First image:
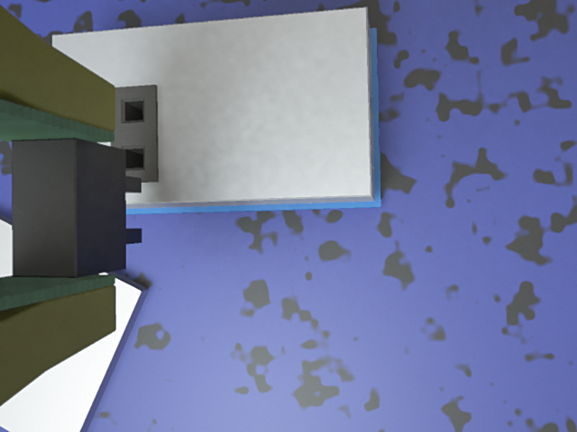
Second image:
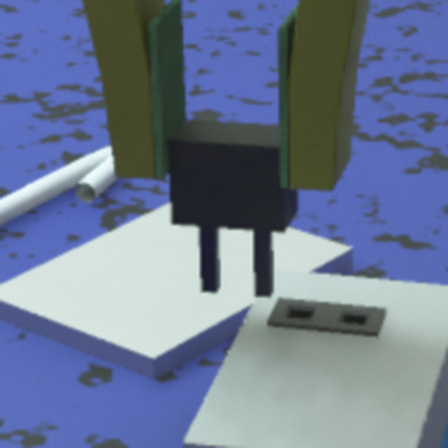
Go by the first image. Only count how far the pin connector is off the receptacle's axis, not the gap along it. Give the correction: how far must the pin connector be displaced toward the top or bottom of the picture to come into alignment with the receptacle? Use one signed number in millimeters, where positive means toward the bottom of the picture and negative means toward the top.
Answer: -18.2 mm
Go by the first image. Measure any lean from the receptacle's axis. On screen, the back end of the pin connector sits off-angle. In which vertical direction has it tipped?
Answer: Down
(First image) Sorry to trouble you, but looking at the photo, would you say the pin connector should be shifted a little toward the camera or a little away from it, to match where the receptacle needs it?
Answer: away
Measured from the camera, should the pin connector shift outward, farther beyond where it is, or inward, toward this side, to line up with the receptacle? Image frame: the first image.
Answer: Outward
